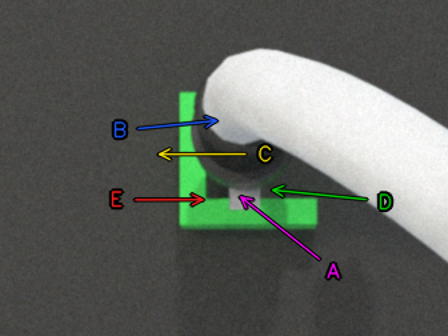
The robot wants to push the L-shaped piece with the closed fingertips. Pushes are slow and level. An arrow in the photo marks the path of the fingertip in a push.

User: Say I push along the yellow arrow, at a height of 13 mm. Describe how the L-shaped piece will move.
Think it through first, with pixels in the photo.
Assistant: The push goes from [245, 154] to [159, 154].
In the photo, it goes mostly left.
The center of mass is at [224, 185].
The push's line passes above the center of mass.
Pushing left, above the center of mass, turns it counterclockwise.
Answer: It slides, and turns counterclockwise by about 20° (seen from above).
